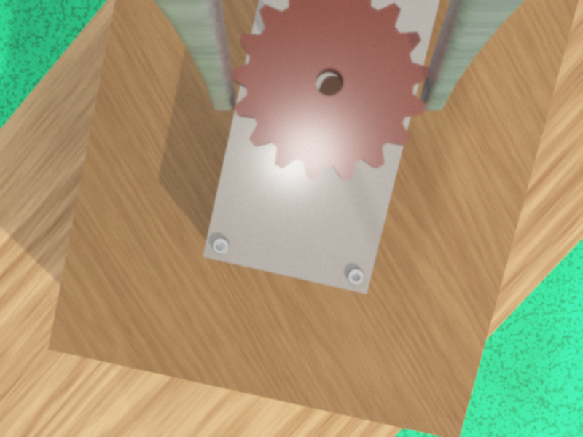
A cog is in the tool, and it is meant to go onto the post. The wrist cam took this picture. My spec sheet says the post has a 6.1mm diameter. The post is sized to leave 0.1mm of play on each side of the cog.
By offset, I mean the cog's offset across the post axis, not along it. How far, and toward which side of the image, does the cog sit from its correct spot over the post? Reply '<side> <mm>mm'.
left 1.2mm
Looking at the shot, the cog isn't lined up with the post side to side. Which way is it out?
Left
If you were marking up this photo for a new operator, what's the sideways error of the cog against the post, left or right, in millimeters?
Left, 1.2 mm
